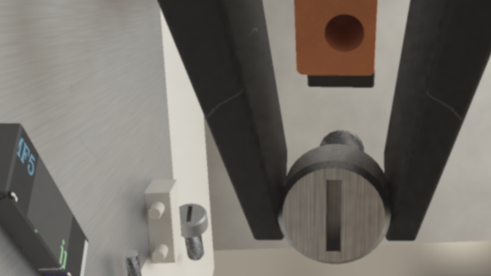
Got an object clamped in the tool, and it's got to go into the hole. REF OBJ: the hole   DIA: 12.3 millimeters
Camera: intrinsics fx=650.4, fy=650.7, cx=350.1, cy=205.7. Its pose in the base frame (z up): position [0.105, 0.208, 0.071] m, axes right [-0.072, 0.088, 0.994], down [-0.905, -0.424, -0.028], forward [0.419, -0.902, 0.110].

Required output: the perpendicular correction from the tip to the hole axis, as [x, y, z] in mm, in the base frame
[4.5, 9.1, 0.5]
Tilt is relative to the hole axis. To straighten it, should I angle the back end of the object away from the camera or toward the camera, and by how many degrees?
Away from the camera, 15 degrees
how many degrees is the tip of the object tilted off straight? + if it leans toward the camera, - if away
-15°
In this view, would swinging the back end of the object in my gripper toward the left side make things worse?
Yes
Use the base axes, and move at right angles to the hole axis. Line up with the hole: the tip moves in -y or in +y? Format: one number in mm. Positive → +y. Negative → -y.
9
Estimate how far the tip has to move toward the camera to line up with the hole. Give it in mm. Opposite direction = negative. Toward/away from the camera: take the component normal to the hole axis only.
10
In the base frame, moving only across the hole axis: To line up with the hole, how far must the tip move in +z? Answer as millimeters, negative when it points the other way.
0
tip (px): [341, 151]
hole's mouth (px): [344, 33]
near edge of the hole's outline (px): [344, 14]
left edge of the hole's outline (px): [324, 33]
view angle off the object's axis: 18°
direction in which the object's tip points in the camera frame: [0.03, -0.39, 0.92]
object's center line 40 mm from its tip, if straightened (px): [341, 257]
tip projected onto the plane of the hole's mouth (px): [341, 63]
